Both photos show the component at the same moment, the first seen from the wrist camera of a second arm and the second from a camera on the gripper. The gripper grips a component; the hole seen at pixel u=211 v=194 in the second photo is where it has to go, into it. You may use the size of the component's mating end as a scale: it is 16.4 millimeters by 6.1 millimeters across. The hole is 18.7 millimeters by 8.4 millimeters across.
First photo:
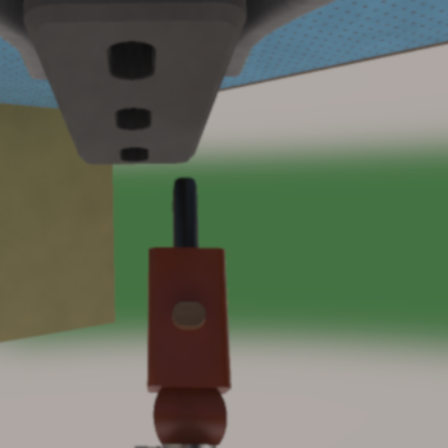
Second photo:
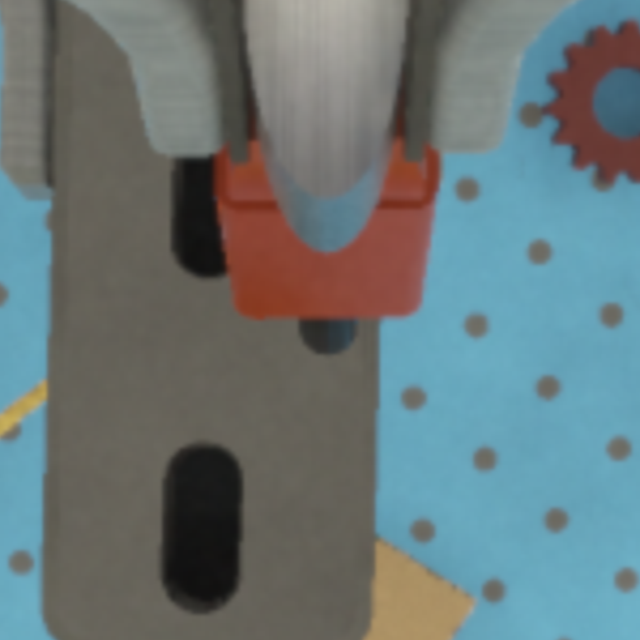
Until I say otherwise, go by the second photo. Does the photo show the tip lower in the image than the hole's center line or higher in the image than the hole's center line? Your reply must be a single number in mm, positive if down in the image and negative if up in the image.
12

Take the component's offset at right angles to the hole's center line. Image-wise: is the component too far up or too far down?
Too far down

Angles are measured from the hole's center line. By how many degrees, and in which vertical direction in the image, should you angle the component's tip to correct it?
12° up

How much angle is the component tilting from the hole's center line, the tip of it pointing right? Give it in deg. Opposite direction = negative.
2

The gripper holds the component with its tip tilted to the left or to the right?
The tip is tilted to the right.

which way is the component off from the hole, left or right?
right

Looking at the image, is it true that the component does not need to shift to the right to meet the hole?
Yes

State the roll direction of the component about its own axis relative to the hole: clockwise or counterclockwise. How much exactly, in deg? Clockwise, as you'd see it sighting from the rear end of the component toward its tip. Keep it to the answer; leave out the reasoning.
Counterclockwise, 2°
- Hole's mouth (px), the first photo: (133, 119)
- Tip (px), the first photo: (184, 187)
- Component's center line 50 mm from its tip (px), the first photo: (187, 393)
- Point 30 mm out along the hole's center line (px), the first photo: (134, 240)
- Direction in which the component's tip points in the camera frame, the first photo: [0.02, -0.89, 0.45]
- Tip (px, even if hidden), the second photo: (327, 285)
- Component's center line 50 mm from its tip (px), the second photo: (326, 100)
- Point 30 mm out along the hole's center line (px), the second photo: (201, 150)
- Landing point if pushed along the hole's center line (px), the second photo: (324, 299)
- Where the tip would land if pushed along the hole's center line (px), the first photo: (182, 131)

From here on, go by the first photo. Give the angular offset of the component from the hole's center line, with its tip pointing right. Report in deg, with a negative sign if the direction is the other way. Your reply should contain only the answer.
1

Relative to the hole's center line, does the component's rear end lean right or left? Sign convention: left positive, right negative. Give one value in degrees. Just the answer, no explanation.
1
